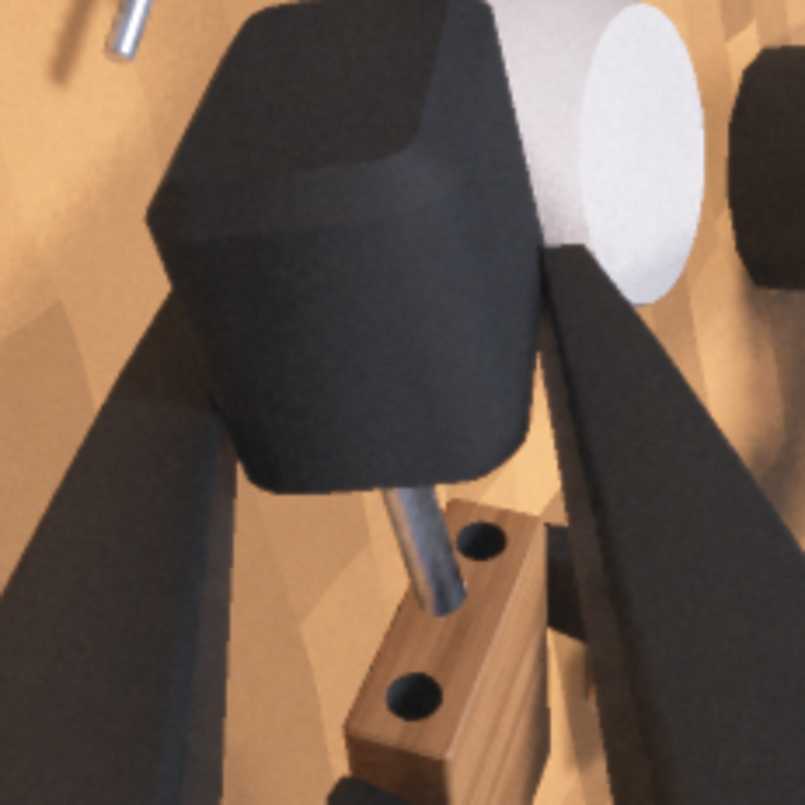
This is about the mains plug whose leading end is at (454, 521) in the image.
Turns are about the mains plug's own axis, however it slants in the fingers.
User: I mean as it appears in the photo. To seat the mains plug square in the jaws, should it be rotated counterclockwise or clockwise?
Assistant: Counterclockwise
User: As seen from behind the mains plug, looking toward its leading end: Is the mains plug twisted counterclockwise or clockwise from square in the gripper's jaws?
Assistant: Clockwise
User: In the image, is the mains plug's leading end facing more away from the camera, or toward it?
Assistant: Away
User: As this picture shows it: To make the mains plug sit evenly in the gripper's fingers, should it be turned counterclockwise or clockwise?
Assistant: Counterclockwise
